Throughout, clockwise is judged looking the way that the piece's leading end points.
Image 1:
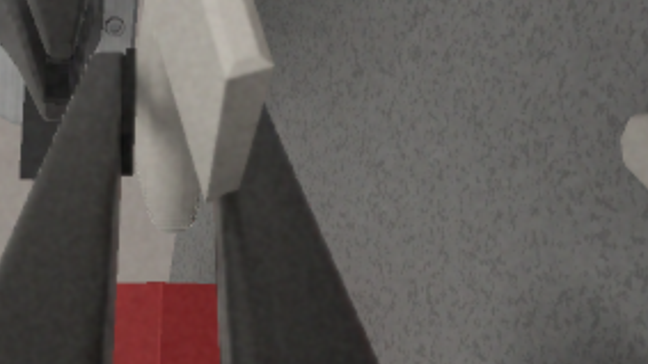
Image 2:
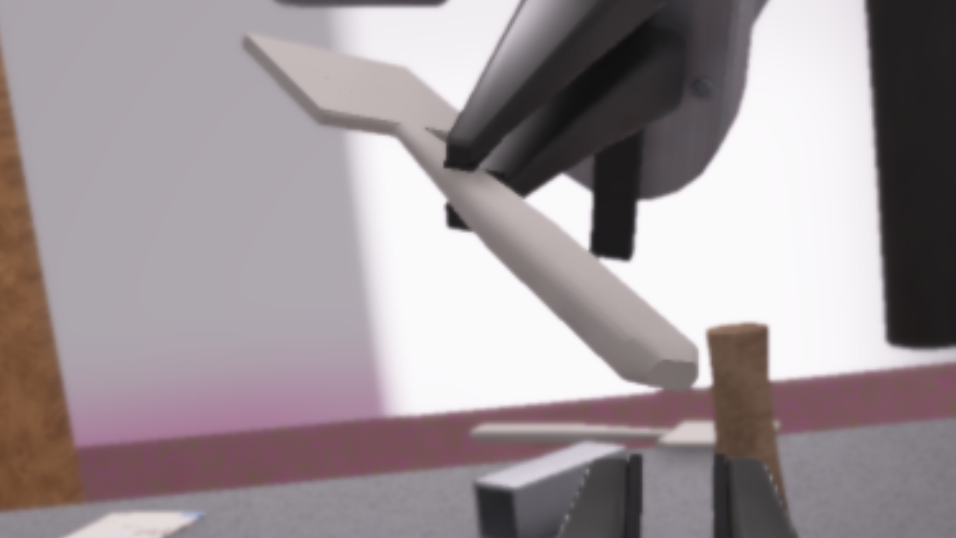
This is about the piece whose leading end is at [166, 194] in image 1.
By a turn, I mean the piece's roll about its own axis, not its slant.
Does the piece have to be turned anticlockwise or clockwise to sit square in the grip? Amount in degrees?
clockwise, 16°
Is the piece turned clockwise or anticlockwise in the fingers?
anticlockwise
